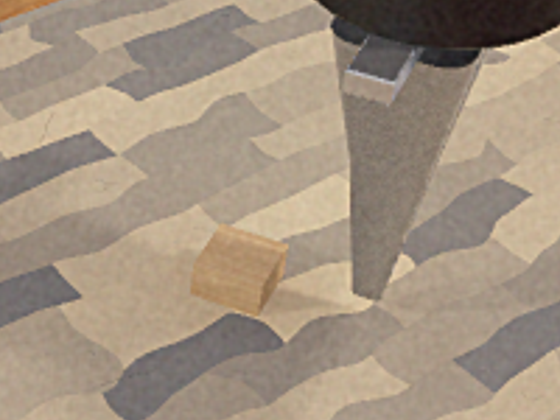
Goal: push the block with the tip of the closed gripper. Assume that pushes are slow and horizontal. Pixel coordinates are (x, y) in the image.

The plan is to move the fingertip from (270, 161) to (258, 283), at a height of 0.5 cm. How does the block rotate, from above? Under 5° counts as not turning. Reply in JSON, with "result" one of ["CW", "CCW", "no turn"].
{"result": "CW"}
